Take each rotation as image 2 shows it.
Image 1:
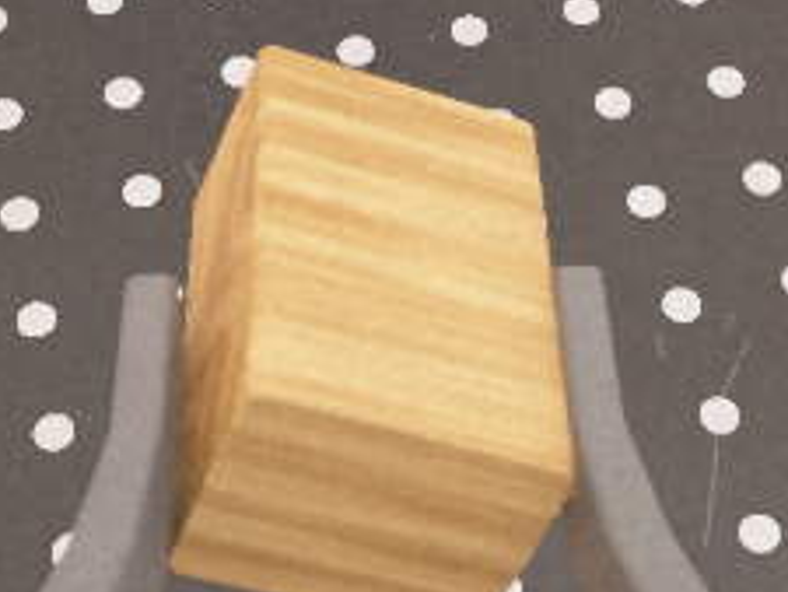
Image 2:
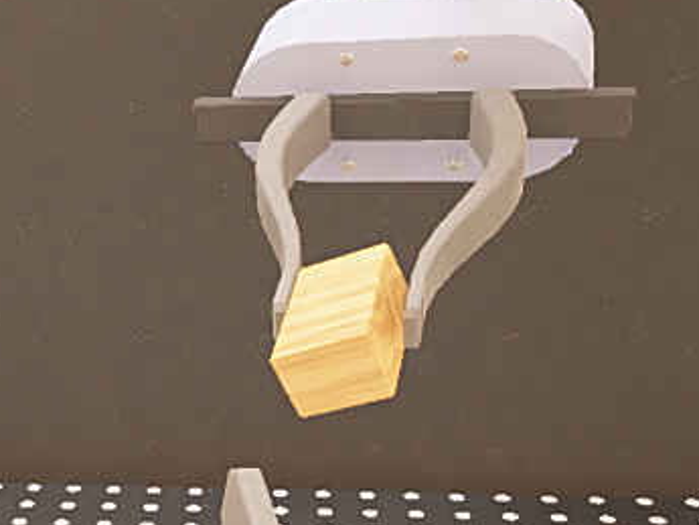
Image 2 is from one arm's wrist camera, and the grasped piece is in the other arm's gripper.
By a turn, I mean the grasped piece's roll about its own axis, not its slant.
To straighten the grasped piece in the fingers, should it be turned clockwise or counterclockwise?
Clockwise
